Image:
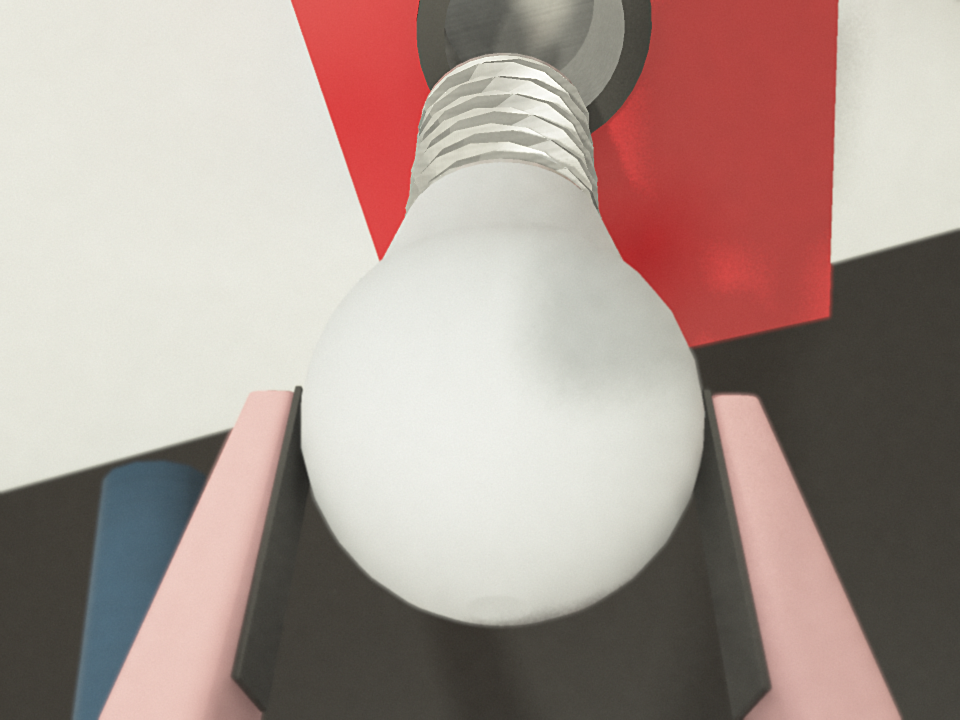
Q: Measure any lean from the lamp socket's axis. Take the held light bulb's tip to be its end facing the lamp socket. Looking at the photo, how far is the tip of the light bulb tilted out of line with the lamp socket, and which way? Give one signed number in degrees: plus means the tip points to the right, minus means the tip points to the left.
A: 4.3°
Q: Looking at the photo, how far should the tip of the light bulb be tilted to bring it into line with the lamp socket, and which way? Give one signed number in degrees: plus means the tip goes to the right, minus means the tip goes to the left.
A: -4.3°
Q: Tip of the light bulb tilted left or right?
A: Right
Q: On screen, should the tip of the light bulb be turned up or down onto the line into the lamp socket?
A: down
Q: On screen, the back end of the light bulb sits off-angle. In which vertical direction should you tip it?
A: Up
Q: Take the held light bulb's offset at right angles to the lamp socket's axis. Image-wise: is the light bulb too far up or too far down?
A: Too far down
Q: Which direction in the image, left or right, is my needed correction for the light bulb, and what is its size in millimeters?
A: Right, 5.0 mm
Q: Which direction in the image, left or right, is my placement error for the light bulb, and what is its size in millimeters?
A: Left, 5.0 mm
